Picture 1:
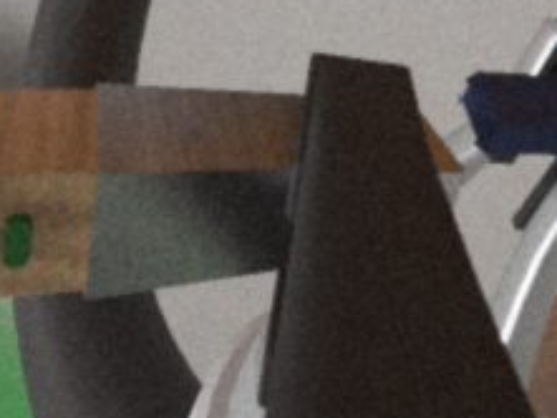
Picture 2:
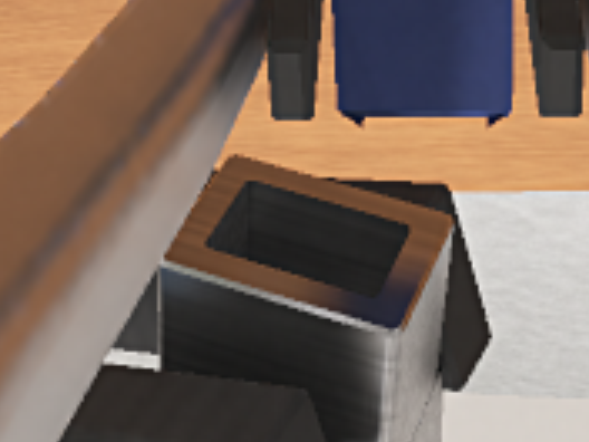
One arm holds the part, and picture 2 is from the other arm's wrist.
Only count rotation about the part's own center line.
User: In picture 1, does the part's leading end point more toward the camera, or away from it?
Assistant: away

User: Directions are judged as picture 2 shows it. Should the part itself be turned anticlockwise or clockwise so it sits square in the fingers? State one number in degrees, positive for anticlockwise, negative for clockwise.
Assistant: -6

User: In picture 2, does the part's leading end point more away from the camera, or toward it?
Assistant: toward
